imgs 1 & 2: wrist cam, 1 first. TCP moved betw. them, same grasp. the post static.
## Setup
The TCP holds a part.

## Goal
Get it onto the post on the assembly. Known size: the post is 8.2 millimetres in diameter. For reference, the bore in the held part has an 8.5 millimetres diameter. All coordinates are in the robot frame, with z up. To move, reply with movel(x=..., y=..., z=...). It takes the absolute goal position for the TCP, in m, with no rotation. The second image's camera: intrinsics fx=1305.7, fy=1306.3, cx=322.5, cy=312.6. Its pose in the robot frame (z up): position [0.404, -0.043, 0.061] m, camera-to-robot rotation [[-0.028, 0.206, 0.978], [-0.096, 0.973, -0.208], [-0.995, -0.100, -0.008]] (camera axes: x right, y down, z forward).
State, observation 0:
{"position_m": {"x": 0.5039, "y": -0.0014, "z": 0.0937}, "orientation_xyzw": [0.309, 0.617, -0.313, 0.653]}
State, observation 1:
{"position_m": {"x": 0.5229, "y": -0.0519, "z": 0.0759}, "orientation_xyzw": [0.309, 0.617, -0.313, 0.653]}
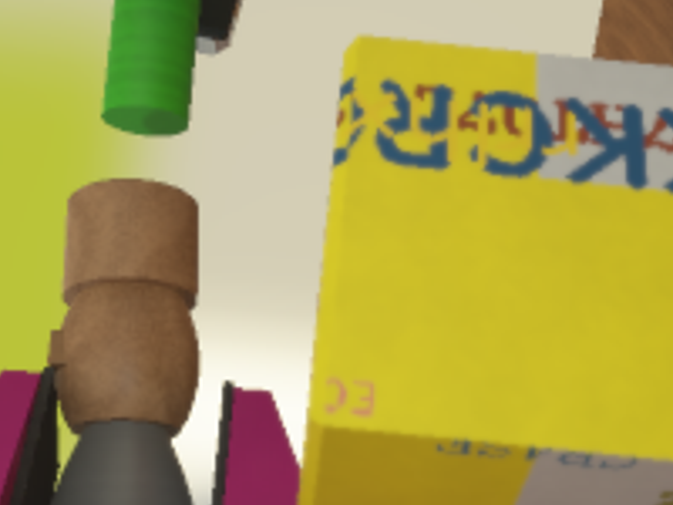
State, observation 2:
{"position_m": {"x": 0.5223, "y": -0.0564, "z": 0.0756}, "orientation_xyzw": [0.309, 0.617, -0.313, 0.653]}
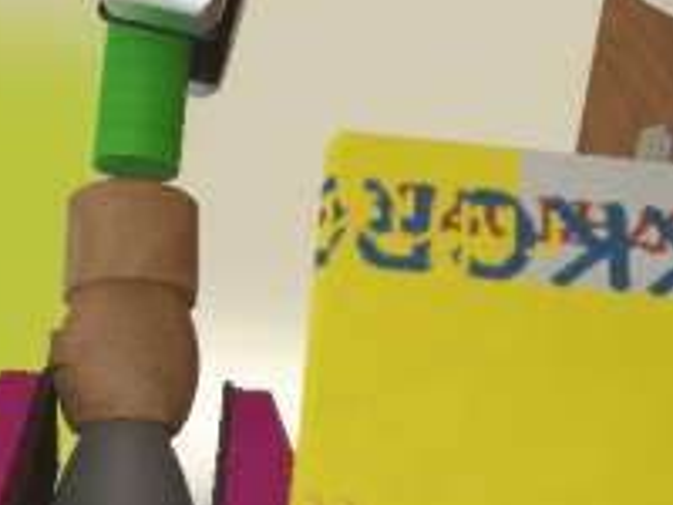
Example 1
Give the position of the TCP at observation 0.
{"x": 0.5039, "y": -0.0014, "z": 0.0937}
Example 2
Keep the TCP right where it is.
movel(x=0.5223, y=-0.0564, z=0.0756)
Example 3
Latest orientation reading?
[0.309, 0.617, -0.313, 0.653]
